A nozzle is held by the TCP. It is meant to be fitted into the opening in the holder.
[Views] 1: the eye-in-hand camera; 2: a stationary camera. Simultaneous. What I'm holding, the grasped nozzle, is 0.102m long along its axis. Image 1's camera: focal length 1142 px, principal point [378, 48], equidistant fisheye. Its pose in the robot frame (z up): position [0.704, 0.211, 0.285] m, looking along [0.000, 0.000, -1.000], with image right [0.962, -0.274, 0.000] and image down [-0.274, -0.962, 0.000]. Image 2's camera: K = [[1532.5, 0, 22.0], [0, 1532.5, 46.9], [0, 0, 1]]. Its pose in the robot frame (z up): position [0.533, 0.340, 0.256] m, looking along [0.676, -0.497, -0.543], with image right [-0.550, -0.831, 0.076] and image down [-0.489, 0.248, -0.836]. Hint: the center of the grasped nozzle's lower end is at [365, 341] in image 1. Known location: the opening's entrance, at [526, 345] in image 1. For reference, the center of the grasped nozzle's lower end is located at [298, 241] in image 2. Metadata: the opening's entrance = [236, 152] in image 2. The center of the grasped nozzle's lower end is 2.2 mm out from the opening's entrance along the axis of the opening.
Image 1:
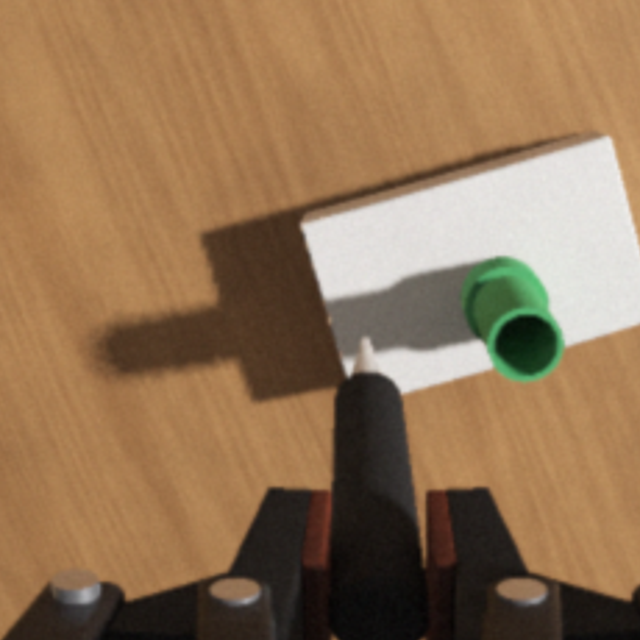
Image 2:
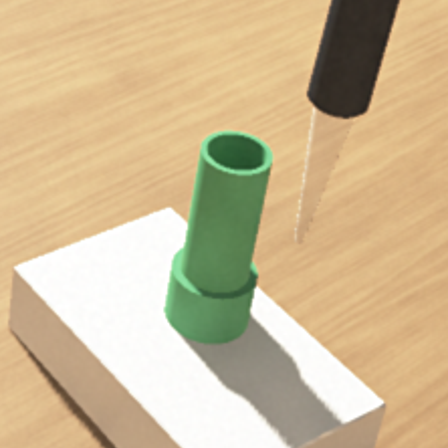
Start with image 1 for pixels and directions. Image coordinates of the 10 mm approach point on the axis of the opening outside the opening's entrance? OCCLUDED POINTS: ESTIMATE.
[532, 358]

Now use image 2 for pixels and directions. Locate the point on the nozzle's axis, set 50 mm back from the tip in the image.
[360, 17]

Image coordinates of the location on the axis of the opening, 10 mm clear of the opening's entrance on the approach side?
[244, 113]

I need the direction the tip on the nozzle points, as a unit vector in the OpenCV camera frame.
[-0.13, 0.86, 0.50]

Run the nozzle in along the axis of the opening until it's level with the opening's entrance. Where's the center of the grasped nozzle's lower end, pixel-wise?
[296, 250]

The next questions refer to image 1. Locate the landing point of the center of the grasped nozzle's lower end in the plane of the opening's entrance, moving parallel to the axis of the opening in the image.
[365, 338]

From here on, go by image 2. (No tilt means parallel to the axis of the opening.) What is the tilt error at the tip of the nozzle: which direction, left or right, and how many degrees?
Left, 2.3°

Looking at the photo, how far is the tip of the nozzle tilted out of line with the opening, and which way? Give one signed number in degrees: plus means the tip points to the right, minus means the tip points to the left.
-2.3°

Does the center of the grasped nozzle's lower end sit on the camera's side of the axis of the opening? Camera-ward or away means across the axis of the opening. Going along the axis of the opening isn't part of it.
yes

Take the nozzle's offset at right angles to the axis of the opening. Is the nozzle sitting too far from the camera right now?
No

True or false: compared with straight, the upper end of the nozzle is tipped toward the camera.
False

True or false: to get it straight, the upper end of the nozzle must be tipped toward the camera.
True
